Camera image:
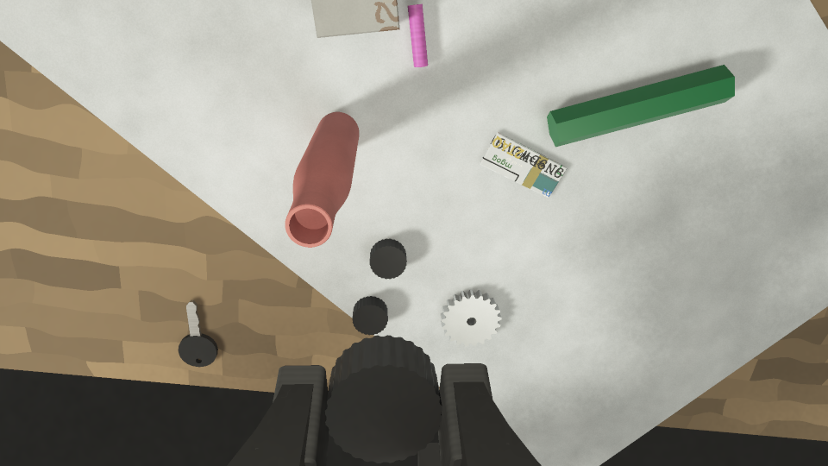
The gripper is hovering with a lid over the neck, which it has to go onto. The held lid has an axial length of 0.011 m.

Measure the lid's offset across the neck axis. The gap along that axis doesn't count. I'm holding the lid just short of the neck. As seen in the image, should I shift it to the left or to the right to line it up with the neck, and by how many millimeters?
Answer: To the left, 25 mm

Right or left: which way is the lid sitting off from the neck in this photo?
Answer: right

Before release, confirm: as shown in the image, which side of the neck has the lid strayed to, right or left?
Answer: Right

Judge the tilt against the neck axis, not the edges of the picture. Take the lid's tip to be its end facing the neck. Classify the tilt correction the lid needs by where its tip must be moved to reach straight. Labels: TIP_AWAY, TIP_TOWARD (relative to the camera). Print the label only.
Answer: TIP_TOWARD

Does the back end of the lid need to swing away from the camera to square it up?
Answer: Yes

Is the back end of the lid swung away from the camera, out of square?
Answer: No
